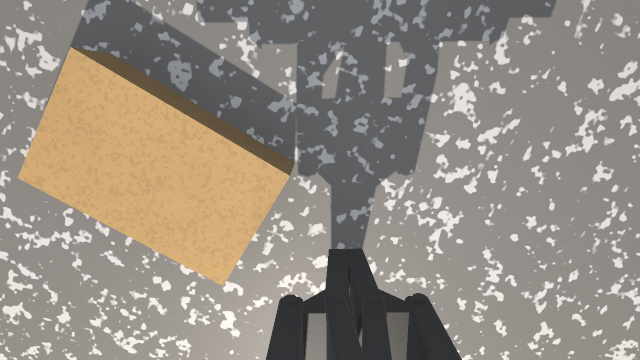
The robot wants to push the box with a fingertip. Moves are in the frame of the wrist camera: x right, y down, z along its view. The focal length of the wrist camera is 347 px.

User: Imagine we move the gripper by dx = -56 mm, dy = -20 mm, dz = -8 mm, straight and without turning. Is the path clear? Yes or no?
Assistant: No

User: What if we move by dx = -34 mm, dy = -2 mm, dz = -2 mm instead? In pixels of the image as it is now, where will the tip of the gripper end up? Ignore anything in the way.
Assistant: (270, 268)

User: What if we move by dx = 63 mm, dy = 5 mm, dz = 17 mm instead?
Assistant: (469, 274)

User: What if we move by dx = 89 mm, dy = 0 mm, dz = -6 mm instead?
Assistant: (551, 276)
